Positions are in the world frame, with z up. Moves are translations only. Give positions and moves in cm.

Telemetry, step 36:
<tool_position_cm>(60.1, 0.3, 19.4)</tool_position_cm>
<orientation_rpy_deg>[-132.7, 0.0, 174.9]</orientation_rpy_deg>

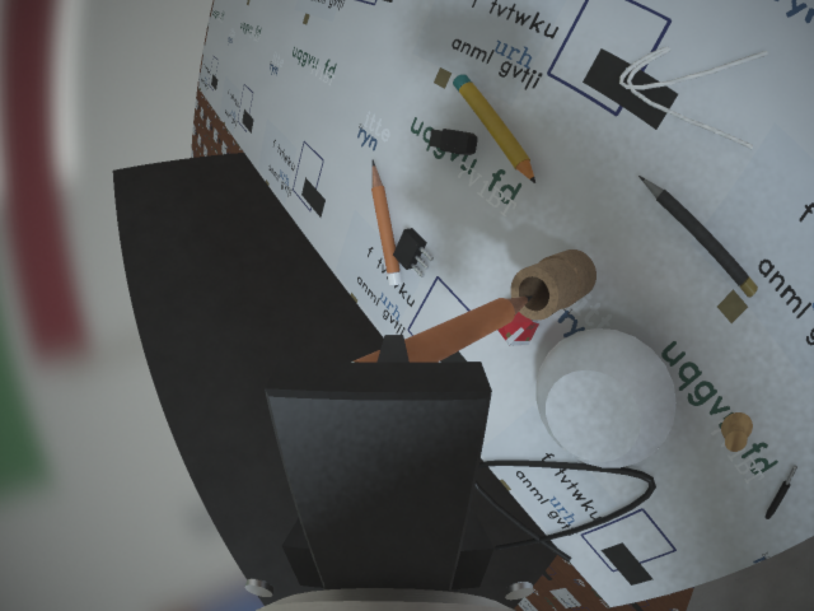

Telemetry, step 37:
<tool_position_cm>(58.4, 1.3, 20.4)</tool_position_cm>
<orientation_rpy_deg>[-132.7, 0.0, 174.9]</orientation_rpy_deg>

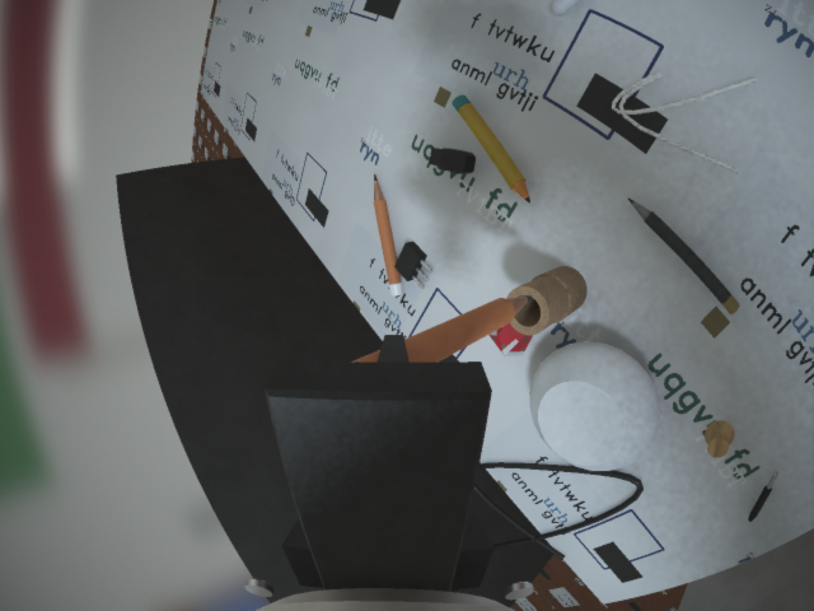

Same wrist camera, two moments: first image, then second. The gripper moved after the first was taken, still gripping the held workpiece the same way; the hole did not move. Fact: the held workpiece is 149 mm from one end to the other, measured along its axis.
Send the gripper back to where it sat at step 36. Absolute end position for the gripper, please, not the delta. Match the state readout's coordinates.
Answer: (60.1, 0.3, 19.4)
